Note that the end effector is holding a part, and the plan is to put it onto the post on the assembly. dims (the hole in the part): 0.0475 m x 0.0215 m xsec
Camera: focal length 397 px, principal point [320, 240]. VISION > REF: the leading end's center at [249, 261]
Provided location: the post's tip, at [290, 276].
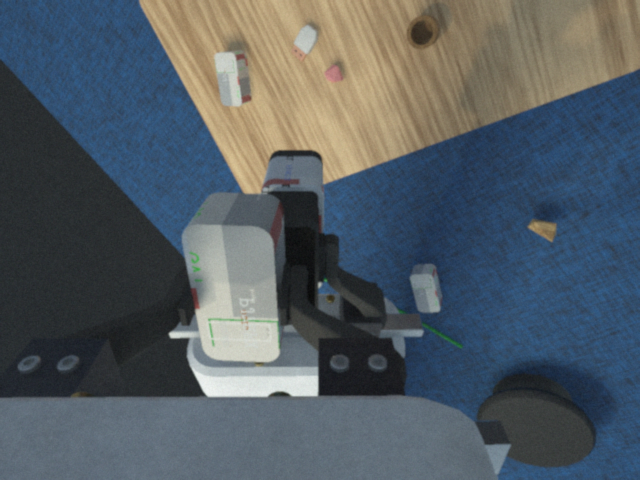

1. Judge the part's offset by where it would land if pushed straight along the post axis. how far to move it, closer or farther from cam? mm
farther, 6 mm
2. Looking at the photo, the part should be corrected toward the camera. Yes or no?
No
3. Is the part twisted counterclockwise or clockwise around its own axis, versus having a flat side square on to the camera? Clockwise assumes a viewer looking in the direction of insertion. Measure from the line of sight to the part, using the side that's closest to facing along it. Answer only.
counterclockwise
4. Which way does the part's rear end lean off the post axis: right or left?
left
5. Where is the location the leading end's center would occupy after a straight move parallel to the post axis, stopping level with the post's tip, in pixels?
[250, 257]
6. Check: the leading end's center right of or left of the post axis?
left
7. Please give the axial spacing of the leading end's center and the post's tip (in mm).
3 mm
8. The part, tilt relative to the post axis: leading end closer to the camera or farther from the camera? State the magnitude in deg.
closer, 1°
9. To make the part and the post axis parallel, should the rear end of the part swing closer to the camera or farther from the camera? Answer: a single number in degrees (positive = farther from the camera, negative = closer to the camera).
-1
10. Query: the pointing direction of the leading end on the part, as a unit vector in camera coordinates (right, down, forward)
[0.05, -0.51, 0.86]
